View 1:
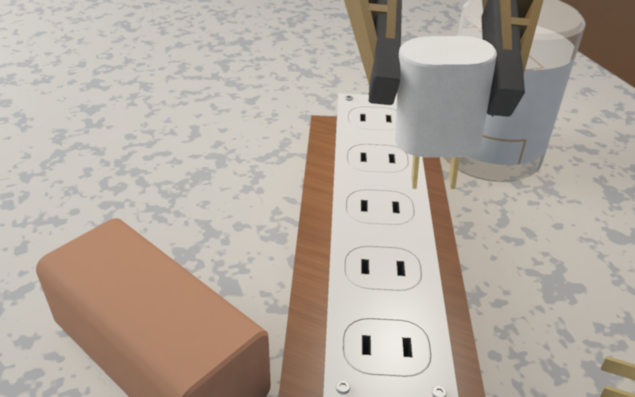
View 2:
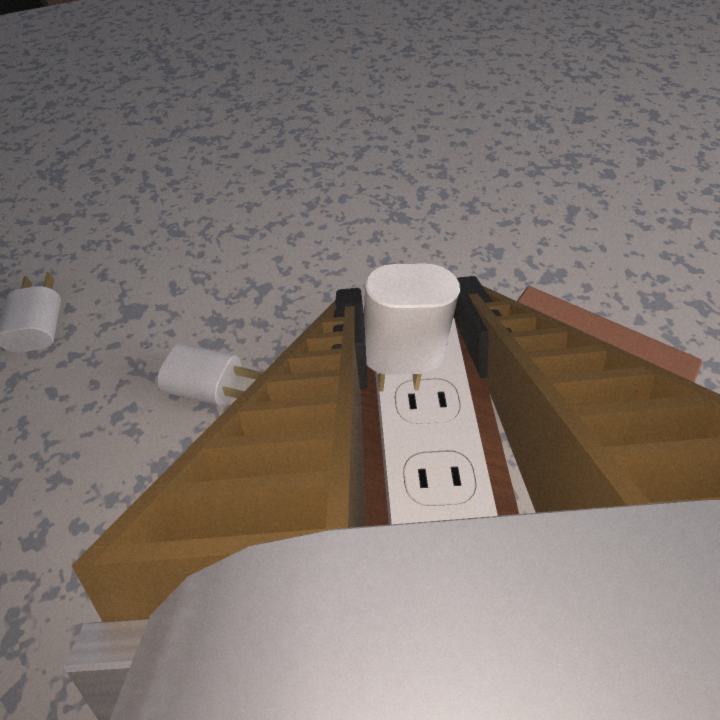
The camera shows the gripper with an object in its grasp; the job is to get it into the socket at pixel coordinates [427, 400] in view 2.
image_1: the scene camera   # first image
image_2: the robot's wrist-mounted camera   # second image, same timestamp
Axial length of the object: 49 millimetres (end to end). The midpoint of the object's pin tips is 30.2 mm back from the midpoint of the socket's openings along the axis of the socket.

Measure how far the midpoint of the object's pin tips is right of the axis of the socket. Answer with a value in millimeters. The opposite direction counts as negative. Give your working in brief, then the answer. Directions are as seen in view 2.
Leading end at (397, 384), socket at (427, 400)
Gap along the axis ≈ 30.2 mm
Pushed straight in, it lands at (395, 424)
Its miss has a component of 28.9 px left
Scale that way ≈ 2.4 px/mm
Offset = 28.9 / 2.4 = 12.0 mm
=> -12.0

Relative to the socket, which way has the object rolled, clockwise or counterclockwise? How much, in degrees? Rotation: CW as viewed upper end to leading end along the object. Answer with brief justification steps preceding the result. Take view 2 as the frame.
Across its leading end, its midline runs from (378, 384) to (417, 383)
Matched to the socket, that would run from (378, 384) to (417, 383)
So it's rolled about 0°
=> 0 degrees

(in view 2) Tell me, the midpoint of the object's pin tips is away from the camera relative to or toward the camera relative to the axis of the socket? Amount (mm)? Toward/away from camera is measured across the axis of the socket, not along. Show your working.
View 2: leading end at (397, 384), socket at (427, 400)
View 1: leading end at (432, 183), socket at (383, 267)
Let g be the gap along the axis, d the offset away from view 2's camera, and s the offset to the right in view 2
s ≈ -12.0 mm
In view 2 it looks 4.1 mm out along the axis: 0.53 g + 0.85 d + 0.05 s = 4.1
In view 1 it looks 30.2 mm out along the axis: 0.72 g - 0.7 d + 0.06 s = 30.2
Solving: g = 30.1 mm, d = -13.2 mm
=> 13.2 mm toward

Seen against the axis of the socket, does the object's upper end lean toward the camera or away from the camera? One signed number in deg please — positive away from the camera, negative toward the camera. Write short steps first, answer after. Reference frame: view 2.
Leading end at (397, 384)
30 mm back along its center line: (406, 328)
If it were straight, that would be at (400, 332)
The difference has a component of 3.9 px away from the camera
At about 2.45 px/mm, that's 3.9 / 2.45 = 1.6 mm
Its upper end leans asin(1.6 / 30) = 3° that way, so its leading end points toward the camera
=> 3

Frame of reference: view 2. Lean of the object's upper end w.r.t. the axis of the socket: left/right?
right
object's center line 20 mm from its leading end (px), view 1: (438, 135)
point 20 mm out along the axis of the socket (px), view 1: (388, 225)
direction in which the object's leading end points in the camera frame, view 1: [0.04, 0.76, 0.65]
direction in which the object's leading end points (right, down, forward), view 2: [-0.02, 0.63, 0.78]
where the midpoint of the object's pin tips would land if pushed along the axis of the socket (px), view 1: (421, 249)
